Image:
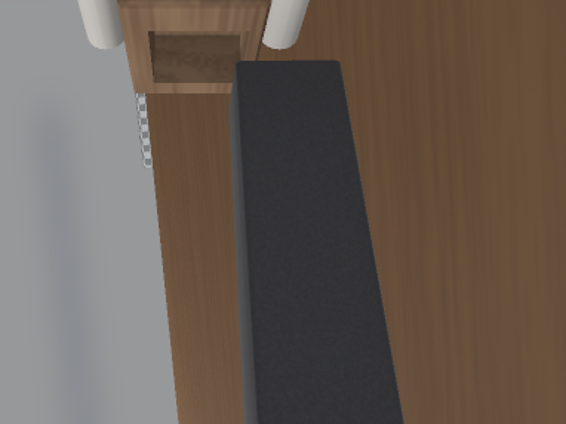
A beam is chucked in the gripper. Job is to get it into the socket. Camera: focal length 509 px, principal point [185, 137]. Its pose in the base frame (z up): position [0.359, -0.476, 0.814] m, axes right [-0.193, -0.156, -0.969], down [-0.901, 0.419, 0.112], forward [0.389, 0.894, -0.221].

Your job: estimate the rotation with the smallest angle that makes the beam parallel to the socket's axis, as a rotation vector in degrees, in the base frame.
[-1, 0, -4]
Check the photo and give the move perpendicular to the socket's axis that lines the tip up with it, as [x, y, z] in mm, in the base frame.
[4.8, 5.1, 23.9]
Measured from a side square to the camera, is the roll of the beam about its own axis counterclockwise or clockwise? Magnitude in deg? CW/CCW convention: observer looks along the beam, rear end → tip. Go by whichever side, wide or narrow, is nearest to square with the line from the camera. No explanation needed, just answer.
13 degrees clockwise
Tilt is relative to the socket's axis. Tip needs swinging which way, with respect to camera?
Toward the camera.
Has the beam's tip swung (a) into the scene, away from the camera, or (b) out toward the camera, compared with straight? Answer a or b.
a
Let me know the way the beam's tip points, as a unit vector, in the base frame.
[0.98, 0.04, -0.20]
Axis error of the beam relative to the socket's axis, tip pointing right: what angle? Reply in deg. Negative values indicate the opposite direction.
-1
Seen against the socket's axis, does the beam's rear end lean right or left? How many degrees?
1 degree right
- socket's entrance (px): [199, 59]
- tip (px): [280, 89]
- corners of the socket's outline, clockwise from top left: [147, 30], [253, 30], [242, 83], [153, 83]
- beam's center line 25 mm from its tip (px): [288, 163]
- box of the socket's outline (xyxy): [147, 30, 253, 83]
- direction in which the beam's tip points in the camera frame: [0.00, -0.89, 0.46]
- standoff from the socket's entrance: 11.7 mm
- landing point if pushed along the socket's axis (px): [277, 57]
